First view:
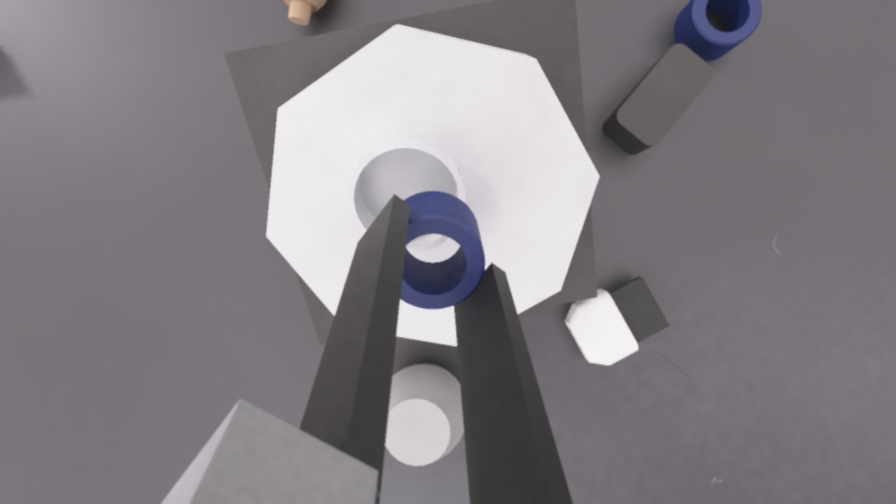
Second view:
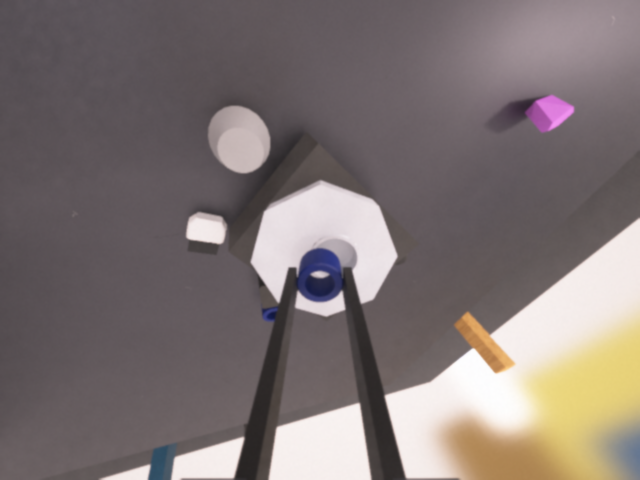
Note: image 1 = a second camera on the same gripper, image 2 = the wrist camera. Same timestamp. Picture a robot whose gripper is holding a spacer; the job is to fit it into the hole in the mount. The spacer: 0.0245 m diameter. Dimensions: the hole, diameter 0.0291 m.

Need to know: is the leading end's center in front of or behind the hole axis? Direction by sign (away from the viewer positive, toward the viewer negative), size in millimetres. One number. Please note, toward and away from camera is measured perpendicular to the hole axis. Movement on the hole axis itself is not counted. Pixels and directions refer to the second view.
-1.5
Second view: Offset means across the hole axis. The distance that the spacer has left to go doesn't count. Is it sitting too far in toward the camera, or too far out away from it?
Too far in toward the camera
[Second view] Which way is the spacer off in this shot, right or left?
It's off to the left.
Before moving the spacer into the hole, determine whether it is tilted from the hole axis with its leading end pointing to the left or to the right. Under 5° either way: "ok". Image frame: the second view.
ok
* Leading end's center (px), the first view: [432, 235]
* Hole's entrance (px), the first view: [406, 200]
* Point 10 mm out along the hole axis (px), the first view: [405, 212]
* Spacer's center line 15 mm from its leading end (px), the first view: [433, 259]
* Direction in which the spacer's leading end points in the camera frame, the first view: [-0.03, -0.41, 0.91]
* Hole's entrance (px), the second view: [334, 259]
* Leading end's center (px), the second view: [319, 266]
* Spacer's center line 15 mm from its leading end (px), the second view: [319, 280]
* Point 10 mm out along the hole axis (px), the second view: [335, 267]
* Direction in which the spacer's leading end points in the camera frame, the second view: [0.00, -0.40, 0.92]
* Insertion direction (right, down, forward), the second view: [0.00, -0.40, 0.92]
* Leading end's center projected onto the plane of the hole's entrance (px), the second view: [319, 258]
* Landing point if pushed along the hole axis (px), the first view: [432, 221]
